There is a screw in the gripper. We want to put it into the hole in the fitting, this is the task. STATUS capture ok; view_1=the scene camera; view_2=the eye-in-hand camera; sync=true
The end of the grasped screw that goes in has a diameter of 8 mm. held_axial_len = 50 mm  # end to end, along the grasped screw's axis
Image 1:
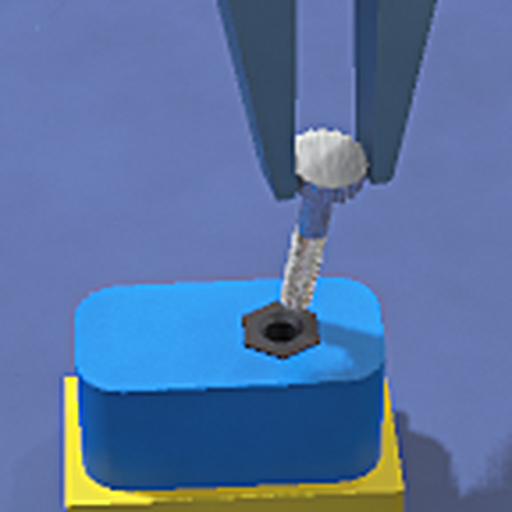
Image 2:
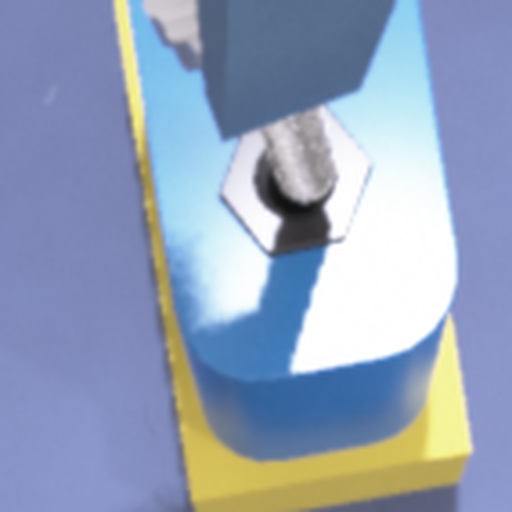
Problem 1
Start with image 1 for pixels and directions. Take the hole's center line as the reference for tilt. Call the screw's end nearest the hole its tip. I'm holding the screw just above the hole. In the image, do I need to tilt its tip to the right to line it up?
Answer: Yes

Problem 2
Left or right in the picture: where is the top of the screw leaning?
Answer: Right

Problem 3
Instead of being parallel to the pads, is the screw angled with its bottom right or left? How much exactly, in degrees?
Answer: 6 degrees left

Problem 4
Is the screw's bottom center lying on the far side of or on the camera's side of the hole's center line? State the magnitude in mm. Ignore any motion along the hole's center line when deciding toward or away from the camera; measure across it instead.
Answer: 1.5 mm to the far side

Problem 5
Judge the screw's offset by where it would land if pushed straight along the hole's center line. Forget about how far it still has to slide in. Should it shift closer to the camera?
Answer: Yes

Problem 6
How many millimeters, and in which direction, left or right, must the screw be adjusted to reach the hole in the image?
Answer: 3.6 mm, left

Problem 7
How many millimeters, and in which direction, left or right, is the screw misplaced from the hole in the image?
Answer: 3.6 mm, right

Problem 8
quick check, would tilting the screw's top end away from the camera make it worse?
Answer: no

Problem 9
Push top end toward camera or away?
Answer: away
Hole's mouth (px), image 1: x=280, y=327
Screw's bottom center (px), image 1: x=295, y=299
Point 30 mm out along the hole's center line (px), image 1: x=281, y=234
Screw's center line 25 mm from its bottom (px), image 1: x=311, y=231
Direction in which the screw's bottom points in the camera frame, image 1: [-0.09, 0.66, 0.75]
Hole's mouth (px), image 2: x=295, y=177
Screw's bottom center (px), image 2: x=307, y=169
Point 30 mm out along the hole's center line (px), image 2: x=289, y=22
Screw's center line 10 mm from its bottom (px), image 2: x=297, y=135
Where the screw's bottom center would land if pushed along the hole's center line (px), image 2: x=308, y=202
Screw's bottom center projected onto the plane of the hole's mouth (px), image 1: x=295, y=323

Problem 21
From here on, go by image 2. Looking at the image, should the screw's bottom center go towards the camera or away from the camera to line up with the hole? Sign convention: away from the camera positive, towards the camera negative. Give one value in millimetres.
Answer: 3.5

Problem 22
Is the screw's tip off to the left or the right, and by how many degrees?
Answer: The right, 7°

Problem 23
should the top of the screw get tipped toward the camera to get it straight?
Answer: no

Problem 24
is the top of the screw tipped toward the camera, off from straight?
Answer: yes
